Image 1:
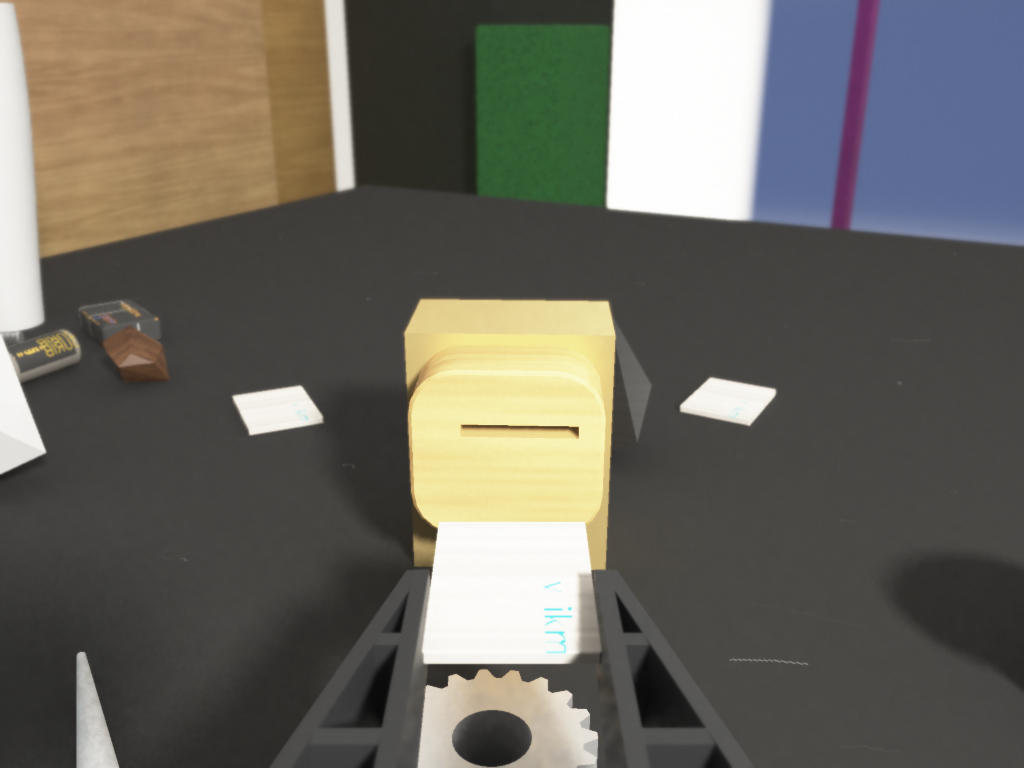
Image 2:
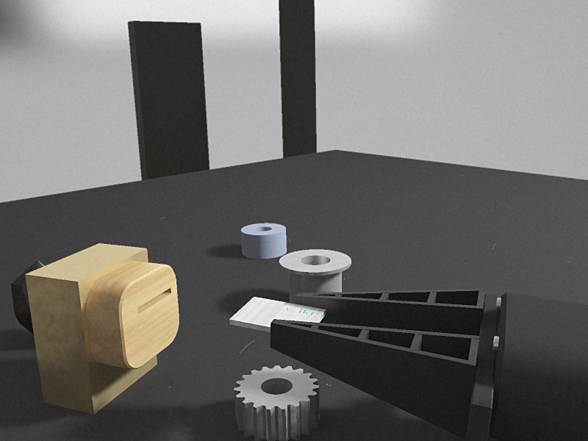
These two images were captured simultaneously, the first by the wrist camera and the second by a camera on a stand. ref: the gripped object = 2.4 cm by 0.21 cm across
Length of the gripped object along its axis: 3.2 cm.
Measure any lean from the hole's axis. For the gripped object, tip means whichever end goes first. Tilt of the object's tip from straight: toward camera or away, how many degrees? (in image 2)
Toward, 4°

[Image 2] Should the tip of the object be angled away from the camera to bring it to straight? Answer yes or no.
yes

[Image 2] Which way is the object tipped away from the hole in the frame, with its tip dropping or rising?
rising

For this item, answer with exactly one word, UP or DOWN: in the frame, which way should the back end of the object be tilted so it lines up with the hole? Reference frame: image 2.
UP

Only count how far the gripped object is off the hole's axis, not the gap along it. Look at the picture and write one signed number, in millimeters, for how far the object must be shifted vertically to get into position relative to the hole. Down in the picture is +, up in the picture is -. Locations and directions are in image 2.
+1.1 mm
